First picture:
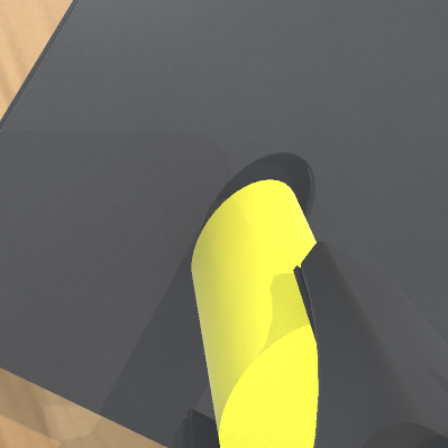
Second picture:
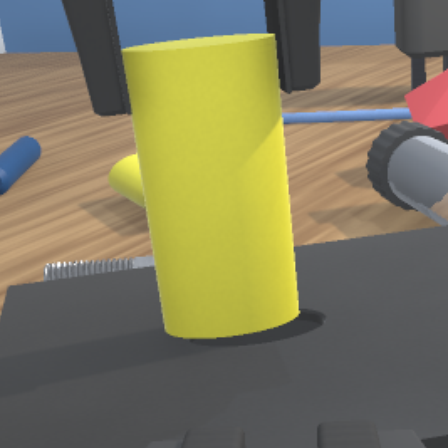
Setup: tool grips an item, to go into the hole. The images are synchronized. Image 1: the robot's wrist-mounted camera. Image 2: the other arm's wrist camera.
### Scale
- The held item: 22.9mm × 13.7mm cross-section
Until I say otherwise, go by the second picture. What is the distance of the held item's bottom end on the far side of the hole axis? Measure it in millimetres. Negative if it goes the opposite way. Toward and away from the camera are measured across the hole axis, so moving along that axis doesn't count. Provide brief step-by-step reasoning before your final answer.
The second picture: tip at (232, 320), hole at (256, 326)
The first picture: tip at (244, 240), hole at (257, 218)
Let g be the gap along the axis, d the offset away from the second picture's camera, and s the offset to the right in the second picture
s ≈ -3.8 mm
In the second picture it looks 1.4 mm out along the axis: 0.93 g + 0.37 d = 1.4
In the first picture it looks 2.7 mm out along the axis: 0.42 g - 0.76 d - 0.49 s = 2.7
Solving: g = 1.6 mm, d = -0.2 mm
So: -0.2

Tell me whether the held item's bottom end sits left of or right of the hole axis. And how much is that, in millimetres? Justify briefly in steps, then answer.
Tip at (232, 320), hole at (256, 326)
Gap along the axis ≈ 1.6 mm
Pushed straight in, it lands at (233, 329)
Its miss has a component of 22.5 px left
Scale that way ≈ 5.89 px/mm
Offset = 22.5 / 5.89 = 3.8 mm
So: 3.8 mm left
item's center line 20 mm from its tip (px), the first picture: (261, 300)
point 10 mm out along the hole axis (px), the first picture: (266, 244)
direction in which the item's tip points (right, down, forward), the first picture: [-0.10, -0.37, 0.93]
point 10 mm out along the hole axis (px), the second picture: (249, 270)
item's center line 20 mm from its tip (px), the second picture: (218, 203)
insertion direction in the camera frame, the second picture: [0.08, 0.89, 0.45]
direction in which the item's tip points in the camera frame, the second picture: [0.08, 0.89, 0.45]
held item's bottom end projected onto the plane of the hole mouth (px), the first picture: (243, 235)

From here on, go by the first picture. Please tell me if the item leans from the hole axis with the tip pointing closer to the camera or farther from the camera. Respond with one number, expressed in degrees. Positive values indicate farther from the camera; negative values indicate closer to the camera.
0
